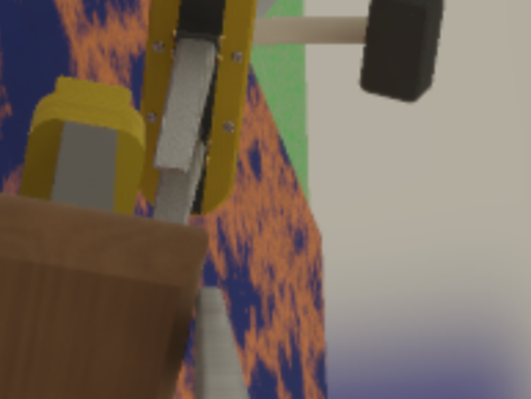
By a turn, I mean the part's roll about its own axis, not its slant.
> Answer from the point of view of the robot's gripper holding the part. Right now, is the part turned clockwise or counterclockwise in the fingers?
clockwise
